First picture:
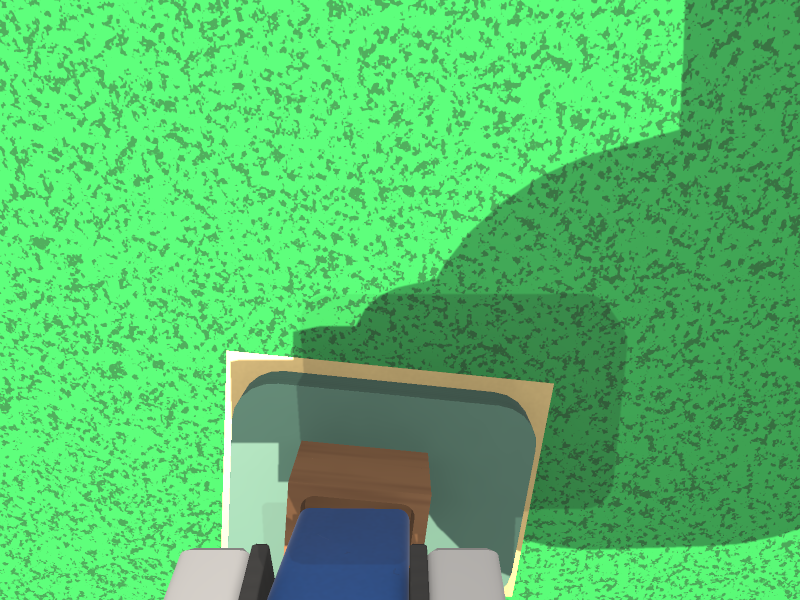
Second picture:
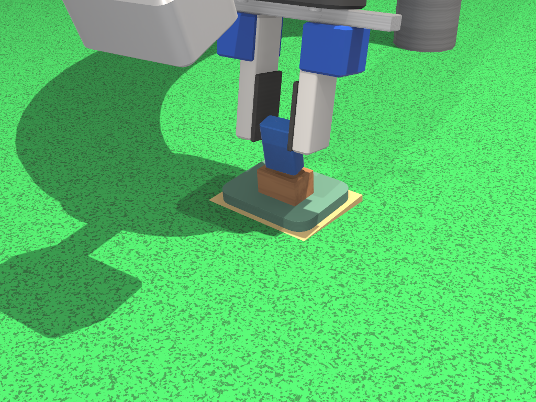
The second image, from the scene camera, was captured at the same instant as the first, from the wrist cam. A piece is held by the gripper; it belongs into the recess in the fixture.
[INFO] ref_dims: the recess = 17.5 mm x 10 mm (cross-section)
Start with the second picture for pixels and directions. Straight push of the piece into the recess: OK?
Not yet. Tilt the piece's back end 4 degrees to the right and 7 degrees away from the viewer, pivoting on its leading end. Twist it 6 degrees clockwise, as seen from its back end. Then push it straight in.
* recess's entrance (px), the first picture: (356,528)
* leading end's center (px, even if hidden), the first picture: (354,535)
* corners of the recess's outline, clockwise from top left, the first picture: (301,494), (416,505), (408,560), (297,549)
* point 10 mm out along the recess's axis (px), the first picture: (350,575)
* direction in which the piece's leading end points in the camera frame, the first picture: [0.02, -0.14, 0.99]
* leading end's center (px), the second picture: (284,166)
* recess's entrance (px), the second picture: (284,170)
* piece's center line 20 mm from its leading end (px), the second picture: (280,129)
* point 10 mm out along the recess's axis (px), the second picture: (284,150)
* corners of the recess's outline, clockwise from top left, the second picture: (263,169), (277,160), (306,170), (293,180)
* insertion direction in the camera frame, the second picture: [0.05, 0.84, 0.53]
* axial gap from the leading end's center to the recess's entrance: 1.8 mm
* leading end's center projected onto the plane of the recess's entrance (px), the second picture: (285,170)
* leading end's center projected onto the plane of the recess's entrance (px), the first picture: (355,527)
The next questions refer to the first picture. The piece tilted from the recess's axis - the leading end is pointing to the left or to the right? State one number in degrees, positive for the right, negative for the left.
2
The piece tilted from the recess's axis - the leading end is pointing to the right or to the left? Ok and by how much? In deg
right, 2 degrees
